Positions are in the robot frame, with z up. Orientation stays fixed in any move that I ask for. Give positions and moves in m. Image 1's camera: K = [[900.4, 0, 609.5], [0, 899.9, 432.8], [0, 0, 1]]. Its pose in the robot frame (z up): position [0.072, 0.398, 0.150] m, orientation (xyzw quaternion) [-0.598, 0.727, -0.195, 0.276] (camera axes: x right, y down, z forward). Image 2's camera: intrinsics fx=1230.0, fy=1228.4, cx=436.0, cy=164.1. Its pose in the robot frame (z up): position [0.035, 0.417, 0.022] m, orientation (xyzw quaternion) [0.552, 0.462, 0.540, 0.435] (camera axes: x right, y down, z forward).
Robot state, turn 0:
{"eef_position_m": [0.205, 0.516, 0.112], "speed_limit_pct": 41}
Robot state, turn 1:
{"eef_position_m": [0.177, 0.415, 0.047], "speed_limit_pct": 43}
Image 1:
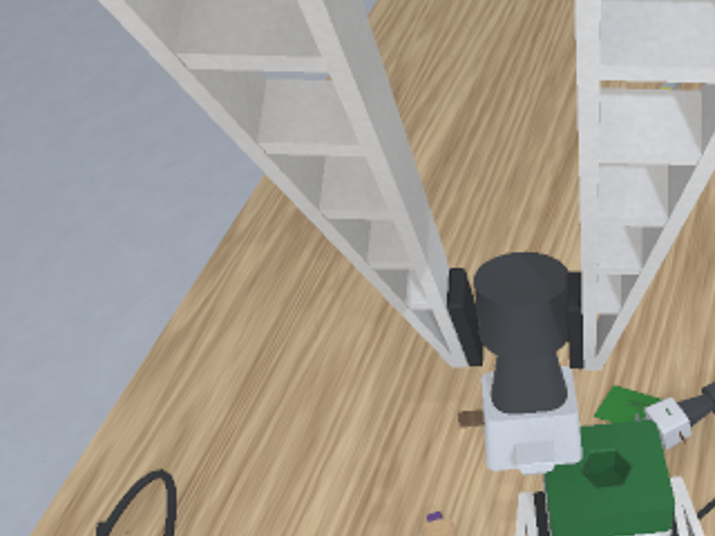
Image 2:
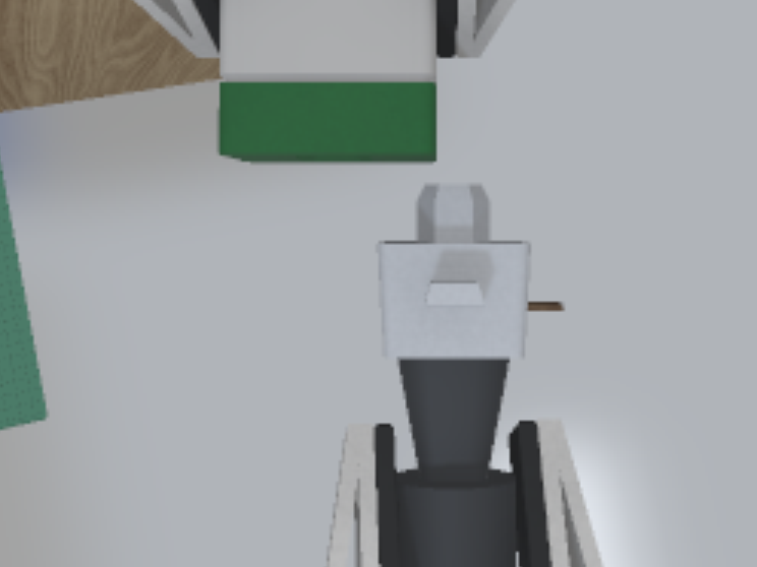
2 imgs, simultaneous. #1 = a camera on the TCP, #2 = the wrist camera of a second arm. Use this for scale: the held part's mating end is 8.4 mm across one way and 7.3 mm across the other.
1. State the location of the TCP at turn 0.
[0.205, 0.516, 0.112]

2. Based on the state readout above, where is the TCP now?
[0.177, 0.415, 0.047]
